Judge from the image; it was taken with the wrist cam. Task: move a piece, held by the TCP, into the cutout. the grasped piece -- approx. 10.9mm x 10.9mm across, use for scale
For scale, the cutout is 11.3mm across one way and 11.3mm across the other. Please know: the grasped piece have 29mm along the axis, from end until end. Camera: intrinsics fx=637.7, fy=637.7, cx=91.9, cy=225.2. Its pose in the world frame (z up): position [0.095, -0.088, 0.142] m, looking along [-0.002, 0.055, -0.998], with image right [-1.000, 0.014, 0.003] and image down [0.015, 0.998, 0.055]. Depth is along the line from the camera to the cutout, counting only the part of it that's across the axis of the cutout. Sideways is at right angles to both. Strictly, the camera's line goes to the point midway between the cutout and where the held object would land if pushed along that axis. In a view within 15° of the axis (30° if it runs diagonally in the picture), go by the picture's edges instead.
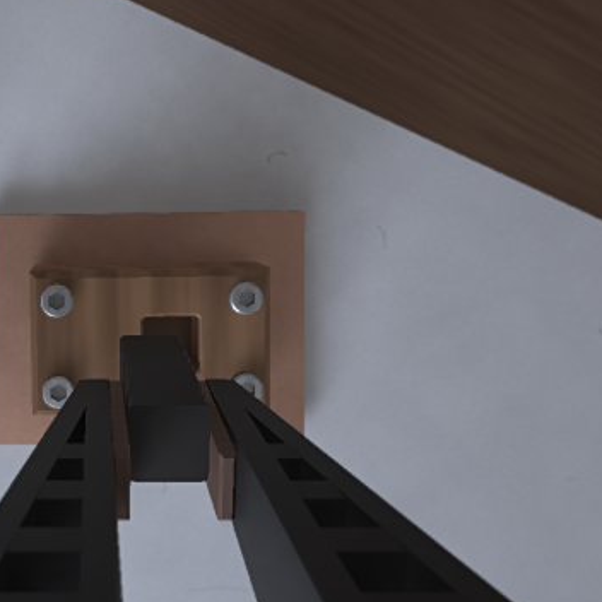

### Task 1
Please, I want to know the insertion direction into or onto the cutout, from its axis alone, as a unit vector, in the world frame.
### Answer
[0.00, 0.00, -1.00]
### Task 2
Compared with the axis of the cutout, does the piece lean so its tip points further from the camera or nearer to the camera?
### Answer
nearer
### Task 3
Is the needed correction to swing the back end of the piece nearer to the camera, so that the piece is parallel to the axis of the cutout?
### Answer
yes
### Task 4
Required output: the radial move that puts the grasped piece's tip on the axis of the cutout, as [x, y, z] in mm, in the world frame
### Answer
[-5.4, -0.5, 0.0]
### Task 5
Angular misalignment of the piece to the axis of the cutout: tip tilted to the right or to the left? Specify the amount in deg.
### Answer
right, 2°
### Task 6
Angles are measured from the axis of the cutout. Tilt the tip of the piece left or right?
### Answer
Left
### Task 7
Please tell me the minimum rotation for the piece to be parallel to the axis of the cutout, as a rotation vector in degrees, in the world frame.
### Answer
[5, 0, 0]
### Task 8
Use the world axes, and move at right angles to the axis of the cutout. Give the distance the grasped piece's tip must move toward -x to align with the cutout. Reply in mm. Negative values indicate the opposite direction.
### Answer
5.4
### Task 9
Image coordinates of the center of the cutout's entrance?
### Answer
[171, 344]
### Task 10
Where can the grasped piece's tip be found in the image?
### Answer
[150, 365]
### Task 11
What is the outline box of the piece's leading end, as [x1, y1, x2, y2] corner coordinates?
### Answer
[119, 335, 181, 394]
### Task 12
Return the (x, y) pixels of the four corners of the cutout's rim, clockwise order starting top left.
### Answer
[142, 316], [199, 315], [200, 372], [143, 373]
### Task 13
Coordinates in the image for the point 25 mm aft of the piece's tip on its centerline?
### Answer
[165, 431]
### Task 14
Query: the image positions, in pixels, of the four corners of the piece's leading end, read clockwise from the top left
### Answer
[119, 335], [181, 335], [180, 394], [119, 394]
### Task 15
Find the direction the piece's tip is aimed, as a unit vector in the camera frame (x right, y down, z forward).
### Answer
[0.00, -0.15, 0.99]
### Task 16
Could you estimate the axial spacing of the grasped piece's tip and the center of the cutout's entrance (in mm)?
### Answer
12.7 mm
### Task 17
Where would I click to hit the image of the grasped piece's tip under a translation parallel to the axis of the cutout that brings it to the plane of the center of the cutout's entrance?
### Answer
[144, 347]
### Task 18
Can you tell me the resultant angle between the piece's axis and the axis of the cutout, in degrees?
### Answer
5°
